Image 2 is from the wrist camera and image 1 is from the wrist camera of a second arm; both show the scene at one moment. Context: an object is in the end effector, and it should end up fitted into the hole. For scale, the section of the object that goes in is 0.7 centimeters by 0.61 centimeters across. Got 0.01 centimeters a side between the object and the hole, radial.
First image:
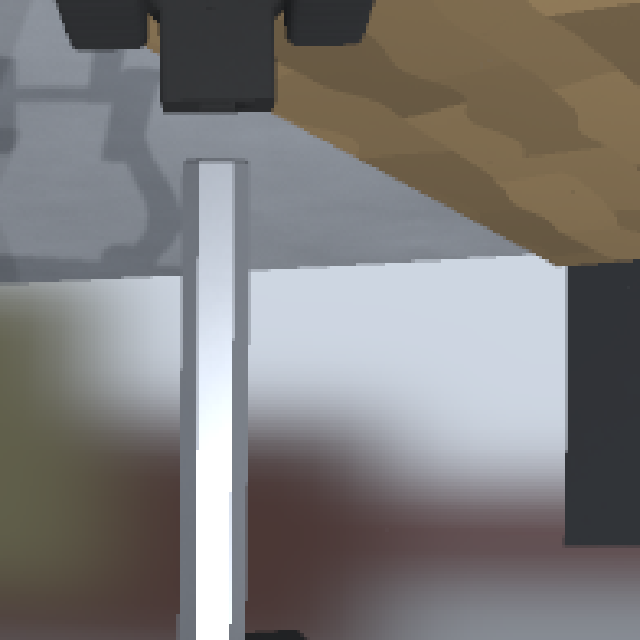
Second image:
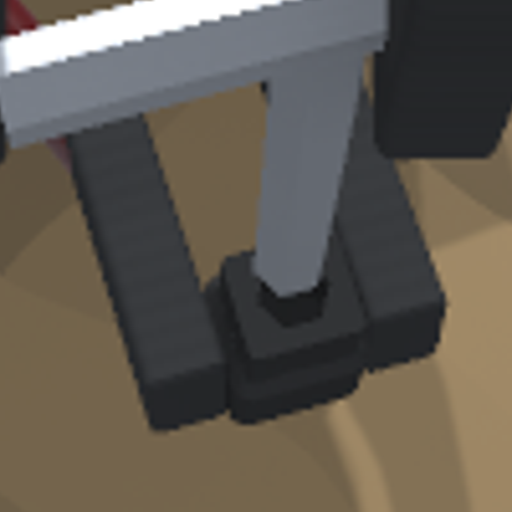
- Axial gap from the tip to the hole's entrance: 6 mm
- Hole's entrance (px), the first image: [218, 106]
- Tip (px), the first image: [216, 159]
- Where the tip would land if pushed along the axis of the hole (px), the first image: [215, 104]
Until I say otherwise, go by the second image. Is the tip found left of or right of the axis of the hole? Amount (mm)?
1 mm left
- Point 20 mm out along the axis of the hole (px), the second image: [308, 229]
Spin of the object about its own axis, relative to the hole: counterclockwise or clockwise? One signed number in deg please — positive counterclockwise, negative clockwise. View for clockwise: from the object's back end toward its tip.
-1
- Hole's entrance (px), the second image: [293, 293]
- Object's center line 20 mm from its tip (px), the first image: [214, 355]
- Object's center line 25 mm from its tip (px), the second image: [301, 183]
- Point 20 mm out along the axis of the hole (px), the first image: [222, 299]
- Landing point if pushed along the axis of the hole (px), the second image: [285, 279]
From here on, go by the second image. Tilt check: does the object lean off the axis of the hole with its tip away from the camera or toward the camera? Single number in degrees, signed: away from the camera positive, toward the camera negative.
+2
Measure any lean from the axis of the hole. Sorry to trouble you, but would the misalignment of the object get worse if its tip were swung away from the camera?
Yes
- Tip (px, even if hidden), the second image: [289, 262]
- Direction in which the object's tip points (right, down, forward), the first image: [0.01, -1.00, 0.00]
